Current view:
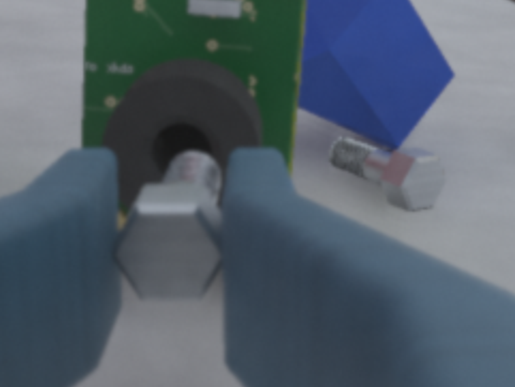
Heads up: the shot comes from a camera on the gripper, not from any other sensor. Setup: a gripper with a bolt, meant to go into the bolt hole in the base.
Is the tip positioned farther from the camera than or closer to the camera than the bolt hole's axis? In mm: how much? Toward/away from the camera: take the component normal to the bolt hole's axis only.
1.4 mm closer
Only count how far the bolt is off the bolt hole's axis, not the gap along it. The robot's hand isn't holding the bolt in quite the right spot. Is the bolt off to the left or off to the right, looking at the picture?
It's off to the right.
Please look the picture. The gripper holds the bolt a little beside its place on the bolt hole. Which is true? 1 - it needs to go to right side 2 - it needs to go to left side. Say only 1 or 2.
2
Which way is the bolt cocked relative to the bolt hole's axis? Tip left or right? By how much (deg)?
0°
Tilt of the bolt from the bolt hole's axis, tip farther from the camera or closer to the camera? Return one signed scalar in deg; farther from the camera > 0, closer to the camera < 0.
-3
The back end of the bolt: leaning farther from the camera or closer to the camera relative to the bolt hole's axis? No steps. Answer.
farther
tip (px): (194,177)
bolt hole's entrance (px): (180,154)
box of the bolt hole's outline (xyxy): [150, 125, 210, 183]
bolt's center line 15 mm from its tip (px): (182,213)
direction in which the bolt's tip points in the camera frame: [0.03, -0.33, 0.94]
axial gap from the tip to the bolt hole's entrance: 14.4 mm
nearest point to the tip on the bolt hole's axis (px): (171,179)
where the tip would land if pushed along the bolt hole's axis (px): (201,152)
